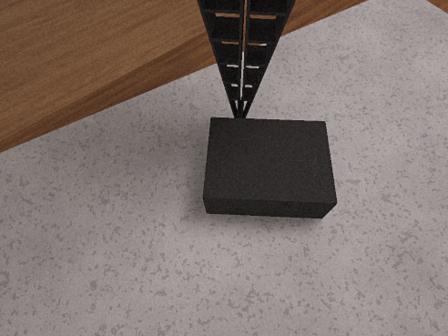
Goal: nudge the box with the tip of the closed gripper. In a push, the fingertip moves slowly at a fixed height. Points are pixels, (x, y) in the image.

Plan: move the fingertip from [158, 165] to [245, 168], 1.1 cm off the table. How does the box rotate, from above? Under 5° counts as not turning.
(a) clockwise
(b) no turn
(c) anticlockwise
b
